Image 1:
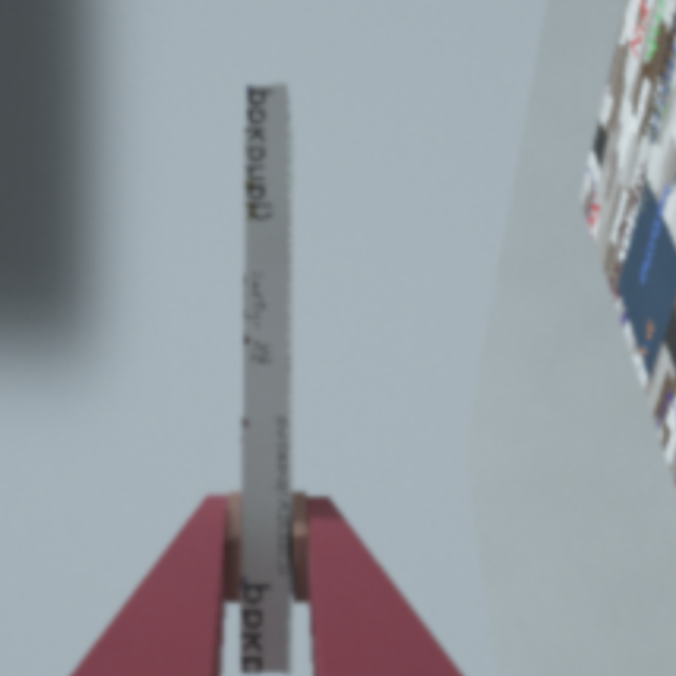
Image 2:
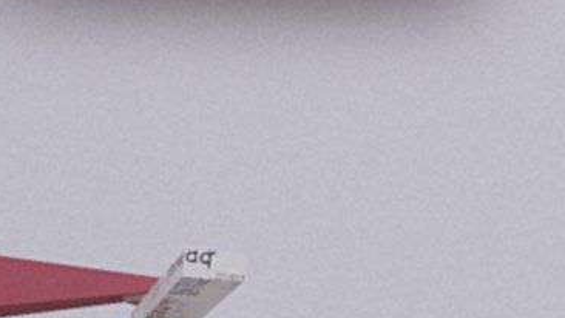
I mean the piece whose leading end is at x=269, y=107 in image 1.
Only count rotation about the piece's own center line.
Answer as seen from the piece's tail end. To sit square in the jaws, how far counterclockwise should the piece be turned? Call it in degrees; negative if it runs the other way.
-4
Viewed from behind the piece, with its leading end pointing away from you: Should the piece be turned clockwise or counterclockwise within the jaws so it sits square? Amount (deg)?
4° clockwise
